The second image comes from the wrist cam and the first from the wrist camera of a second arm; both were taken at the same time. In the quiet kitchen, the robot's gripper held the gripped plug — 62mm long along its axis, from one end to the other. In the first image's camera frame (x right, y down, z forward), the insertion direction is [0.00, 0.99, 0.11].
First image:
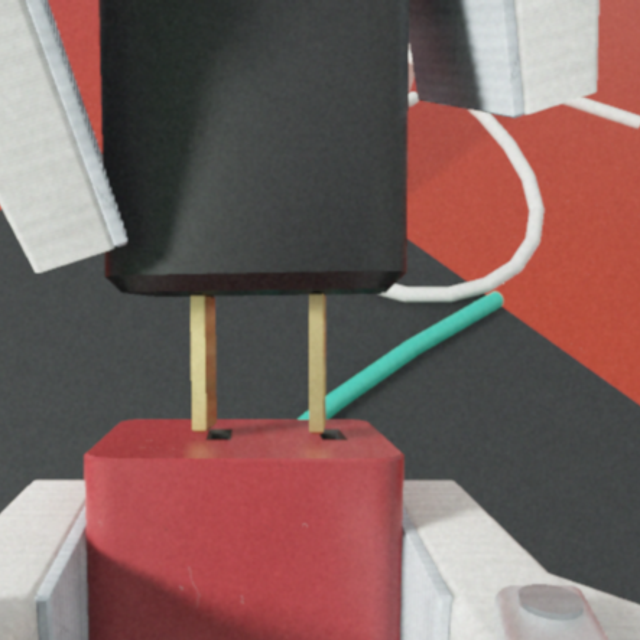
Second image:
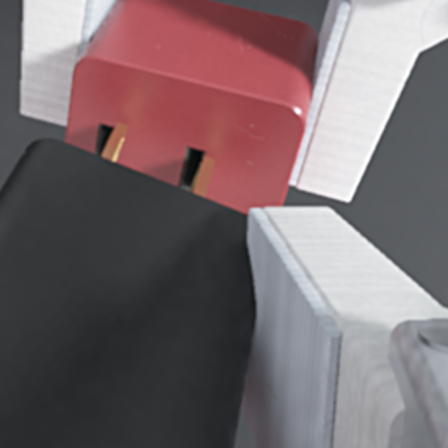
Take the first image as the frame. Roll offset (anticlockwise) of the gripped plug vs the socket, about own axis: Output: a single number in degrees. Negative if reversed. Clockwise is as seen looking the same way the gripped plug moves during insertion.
-9
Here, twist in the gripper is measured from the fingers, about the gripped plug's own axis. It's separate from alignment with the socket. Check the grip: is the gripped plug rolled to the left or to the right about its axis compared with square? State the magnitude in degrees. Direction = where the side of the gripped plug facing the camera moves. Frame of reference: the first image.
left, 14°
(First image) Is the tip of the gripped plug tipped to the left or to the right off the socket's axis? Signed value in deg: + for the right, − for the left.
1
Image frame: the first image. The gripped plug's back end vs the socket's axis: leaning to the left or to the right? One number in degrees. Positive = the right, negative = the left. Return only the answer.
-1
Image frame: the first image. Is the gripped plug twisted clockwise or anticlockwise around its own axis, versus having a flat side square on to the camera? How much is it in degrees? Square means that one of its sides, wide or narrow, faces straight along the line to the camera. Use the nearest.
clockwise, 7°
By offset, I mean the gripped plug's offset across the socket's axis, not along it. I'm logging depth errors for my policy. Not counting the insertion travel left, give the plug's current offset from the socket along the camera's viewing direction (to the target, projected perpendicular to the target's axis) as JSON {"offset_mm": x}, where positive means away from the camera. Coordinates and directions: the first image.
{"offset_mm": -1.5}
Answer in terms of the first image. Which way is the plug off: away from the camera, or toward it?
toward
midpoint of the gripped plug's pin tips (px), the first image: (260, 430)
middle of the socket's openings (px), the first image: (275, 434)
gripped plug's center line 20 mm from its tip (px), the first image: (259, 249)
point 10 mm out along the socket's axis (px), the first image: (275, 346)
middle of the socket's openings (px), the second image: (147, 158)
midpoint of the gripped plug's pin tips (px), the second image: (160, 156)
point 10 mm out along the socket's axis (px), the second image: (130, 200)
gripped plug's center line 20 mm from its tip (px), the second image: (123, 251)
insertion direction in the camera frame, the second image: [0.30, -0.52, 0.80]
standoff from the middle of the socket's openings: 0.7 mm
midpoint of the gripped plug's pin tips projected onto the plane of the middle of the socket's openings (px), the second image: (161, 153)
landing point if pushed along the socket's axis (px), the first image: (260, 436)
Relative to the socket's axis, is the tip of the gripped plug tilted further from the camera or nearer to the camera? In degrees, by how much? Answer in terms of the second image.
nearer, 1°
